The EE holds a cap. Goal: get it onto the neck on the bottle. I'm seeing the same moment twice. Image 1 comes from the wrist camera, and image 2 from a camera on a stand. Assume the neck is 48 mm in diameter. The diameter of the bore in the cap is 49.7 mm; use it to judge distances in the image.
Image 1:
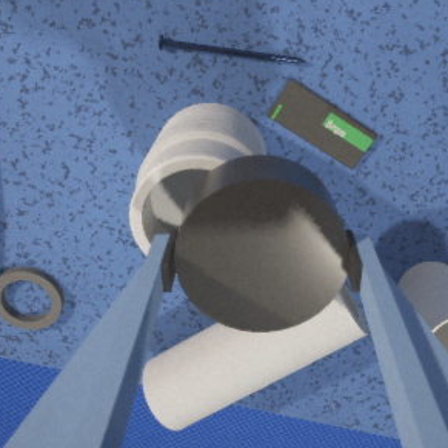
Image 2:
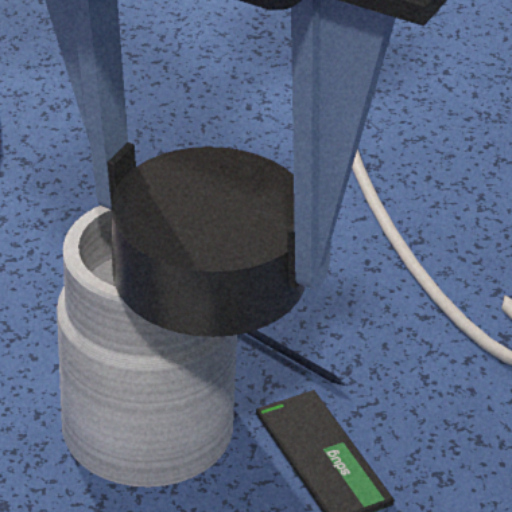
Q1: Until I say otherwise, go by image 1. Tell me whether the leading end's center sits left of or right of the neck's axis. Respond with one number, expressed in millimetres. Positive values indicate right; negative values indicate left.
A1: 22
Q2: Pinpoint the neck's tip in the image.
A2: (198, 221)
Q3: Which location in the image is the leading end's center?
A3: (260, 227)
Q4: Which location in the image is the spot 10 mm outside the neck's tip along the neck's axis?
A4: (195, 234)
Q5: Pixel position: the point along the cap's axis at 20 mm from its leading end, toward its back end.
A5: (262, 256)
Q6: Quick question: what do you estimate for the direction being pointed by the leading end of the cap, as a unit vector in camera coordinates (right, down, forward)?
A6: [-0.03, -0.40, 0.92]
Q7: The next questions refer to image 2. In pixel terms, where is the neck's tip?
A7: (147, 245)
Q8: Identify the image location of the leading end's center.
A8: (209, 271)
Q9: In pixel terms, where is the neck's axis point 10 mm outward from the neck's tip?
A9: (148, 218)
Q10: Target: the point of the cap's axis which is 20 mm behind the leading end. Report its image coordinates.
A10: (211, 214)
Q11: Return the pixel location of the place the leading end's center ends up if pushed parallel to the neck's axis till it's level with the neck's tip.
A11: (209, 276)
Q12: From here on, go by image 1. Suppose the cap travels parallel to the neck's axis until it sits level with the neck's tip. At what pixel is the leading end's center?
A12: (260, 225)
